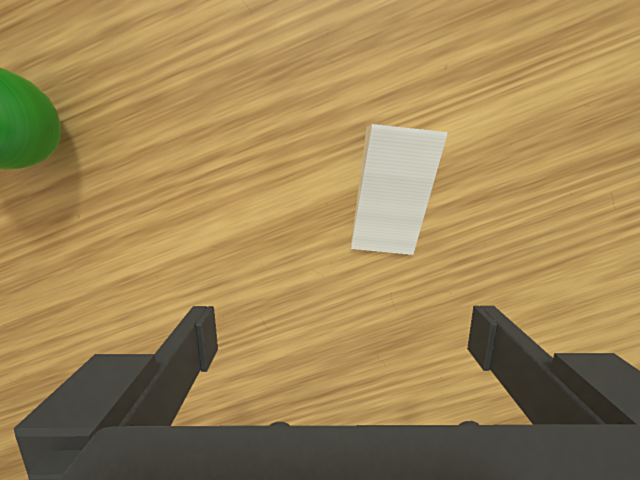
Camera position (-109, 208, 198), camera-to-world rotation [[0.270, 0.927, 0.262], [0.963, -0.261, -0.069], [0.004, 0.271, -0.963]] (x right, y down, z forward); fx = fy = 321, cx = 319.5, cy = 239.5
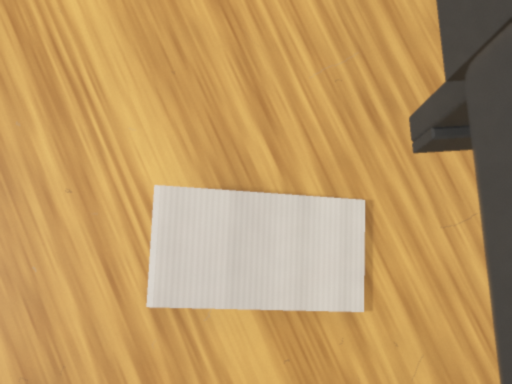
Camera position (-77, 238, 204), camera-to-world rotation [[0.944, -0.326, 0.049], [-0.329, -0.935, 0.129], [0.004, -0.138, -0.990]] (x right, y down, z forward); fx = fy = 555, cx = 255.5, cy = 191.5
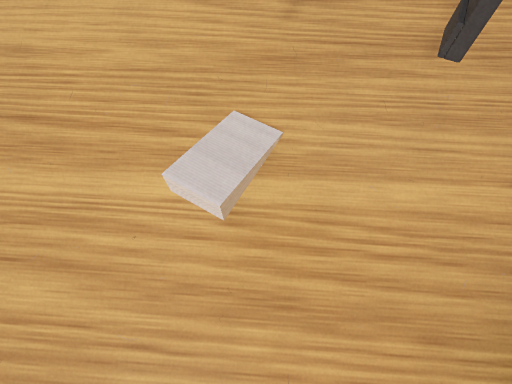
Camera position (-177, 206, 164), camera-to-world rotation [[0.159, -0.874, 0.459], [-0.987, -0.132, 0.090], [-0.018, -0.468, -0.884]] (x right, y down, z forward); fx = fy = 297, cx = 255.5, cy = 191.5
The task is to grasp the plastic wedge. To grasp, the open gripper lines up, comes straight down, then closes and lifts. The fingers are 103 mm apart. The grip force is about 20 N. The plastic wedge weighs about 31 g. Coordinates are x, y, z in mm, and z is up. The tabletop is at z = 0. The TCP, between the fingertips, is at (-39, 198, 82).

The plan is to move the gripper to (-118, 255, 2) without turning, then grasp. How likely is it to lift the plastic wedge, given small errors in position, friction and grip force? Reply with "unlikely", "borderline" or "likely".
unlikely
